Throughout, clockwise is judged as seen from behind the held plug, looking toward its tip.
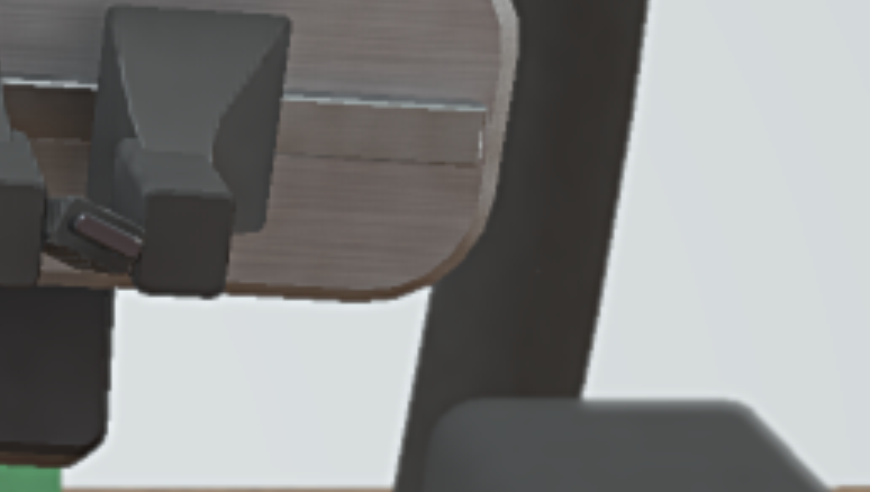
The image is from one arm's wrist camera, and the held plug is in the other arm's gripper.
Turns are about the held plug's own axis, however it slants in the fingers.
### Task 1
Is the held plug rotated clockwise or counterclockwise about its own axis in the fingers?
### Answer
counterclockwise
